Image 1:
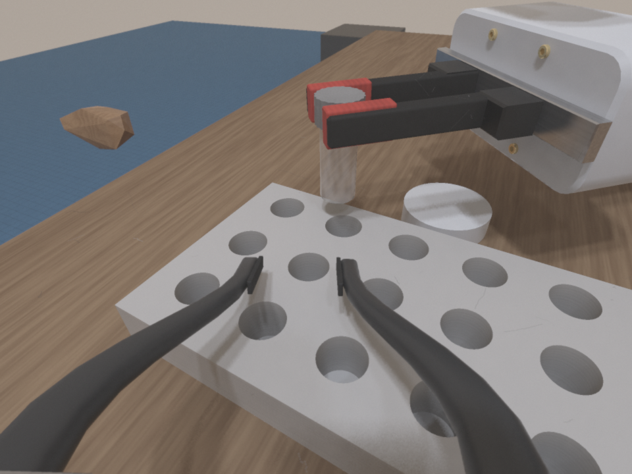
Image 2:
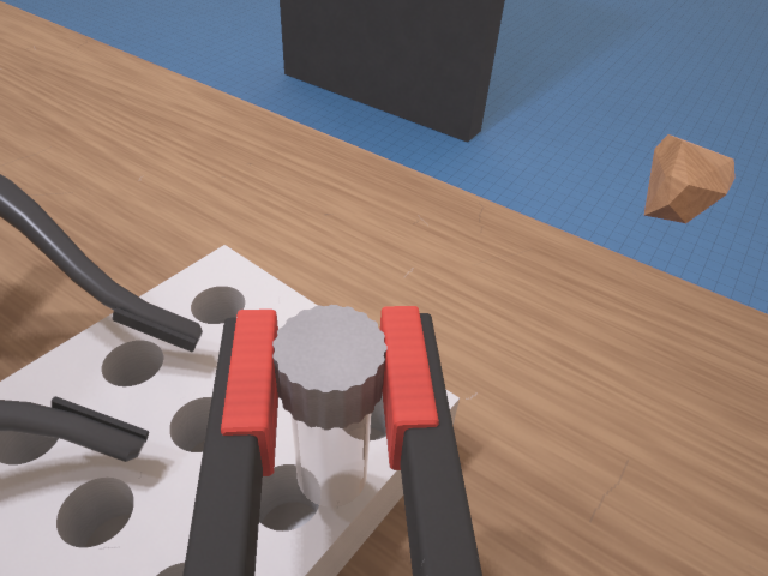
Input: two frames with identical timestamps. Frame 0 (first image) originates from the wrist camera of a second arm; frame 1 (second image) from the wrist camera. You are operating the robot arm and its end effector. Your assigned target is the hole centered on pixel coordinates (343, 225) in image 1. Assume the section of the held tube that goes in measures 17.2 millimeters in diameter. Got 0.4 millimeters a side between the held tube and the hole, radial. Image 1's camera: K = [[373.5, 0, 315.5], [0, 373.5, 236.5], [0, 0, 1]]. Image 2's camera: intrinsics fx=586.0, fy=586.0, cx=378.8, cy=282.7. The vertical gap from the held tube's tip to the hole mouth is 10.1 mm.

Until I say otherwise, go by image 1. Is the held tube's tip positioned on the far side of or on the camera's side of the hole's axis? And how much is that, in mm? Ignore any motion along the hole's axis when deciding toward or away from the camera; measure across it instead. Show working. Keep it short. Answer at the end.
Image 1: tip at (337, 195), hole at (343, 225)
Image 2: tip at (332, 475), hole at (286, 496)
Let g be the gap along the axis, d the offset away from image 1's camera, and s the offset to the right in image 1
s ≈ -3.3 mm
In image 1 it looks 15.0 mm out along the axis: 0.8 g + 0.6 d + 0.01 s = 15.0
In image 2 it looks 11.8 mm across the axis (right is positive): 0.9 d - 0.44 s = 11.8
Solving: g = 10.2 mm, d = 11.5 mm
So: 11.5 mm to the far side
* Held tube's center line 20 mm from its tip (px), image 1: (338, 159)
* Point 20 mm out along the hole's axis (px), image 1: (344, 190)
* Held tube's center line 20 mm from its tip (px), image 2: (331, 430)
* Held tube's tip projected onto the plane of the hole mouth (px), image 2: (332, 494)
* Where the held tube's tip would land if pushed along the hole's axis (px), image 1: (337, 212)
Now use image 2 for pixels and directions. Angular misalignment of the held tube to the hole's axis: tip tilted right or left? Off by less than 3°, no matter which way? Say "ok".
ok
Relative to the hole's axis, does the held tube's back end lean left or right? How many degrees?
0°
